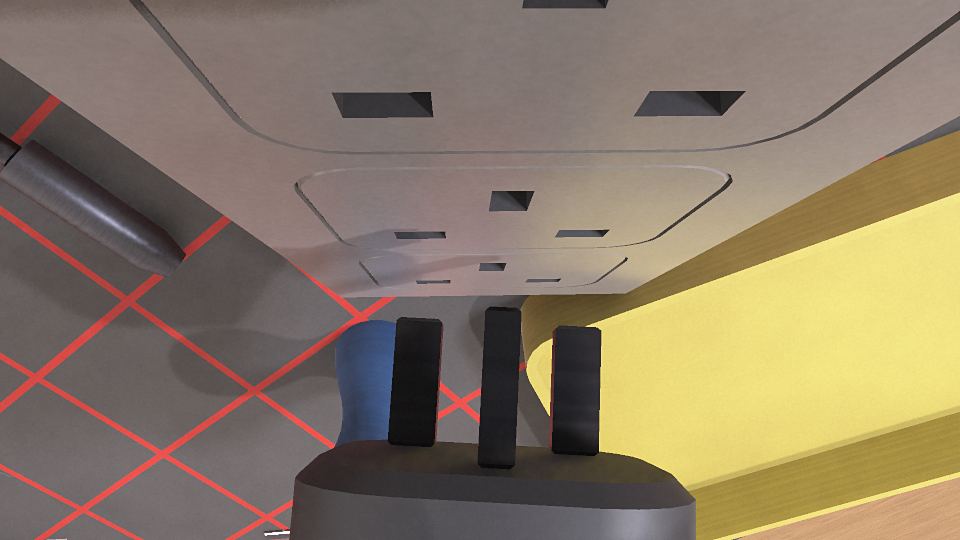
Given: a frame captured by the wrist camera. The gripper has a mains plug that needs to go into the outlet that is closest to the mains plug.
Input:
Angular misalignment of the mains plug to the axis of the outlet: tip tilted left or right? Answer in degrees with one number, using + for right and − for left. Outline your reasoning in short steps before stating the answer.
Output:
Tip at (500, 316)
20 mm back along its center line: (492, 479)
If it were straight, that would be at (504, 480)
The difference has a component of 11.5 px left
At about 8.19 px/mm, that's 11.5 / 8.19 = 1.4 mm
Its tail end leans asin(1.4 / 20) = 4° that way, so its tip points right
Answer: 4
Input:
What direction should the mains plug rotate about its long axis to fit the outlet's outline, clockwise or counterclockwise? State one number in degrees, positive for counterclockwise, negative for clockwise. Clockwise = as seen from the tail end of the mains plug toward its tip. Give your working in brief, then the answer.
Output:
Across its tip, its midline runs from (389, 310) to (612, 322)
Matched to the outlet, that would run from (389, 310) to (611, 322)
So it's rolled about 2° counterclockwise
Answer: -2
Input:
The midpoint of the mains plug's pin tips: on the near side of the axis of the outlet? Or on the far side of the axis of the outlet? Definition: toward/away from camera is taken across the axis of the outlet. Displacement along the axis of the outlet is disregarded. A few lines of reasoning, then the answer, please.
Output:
Tip at (500, 316), outlet at (506, 217)
Gap along the axis ≈ 11.7 mm
Pushed straight in, it lands at (498, 226)
Its miss has a component of 9.0 px to the far side
Scale that way ≈ 1.84 px/mm
Offset = 9.0 / 1.84 = 4.9 mm
Answer: far side
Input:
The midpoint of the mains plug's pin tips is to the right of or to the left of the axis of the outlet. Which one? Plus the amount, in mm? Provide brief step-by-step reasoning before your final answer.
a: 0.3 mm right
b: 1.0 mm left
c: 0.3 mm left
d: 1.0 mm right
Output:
Tip at (500, 316), outlet at (506, 217)
Gap along the axis ≈ 11.7 mm
Pushed straight in, it lands at (498, 226)
Its miss has a component of 7.6 px left
Scale that way ≈ 7.93 px/mm
Offset = 7.6 / 7.93 = 1.0 mm
Answer: b
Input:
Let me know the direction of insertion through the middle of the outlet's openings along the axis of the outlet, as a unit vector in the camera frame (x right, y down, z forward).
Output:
[-0.02, -0.99, 0.16]
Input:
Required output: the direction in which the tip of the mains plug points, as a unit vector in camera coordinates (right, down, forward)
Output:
[0.05, -0.99, 0.16]
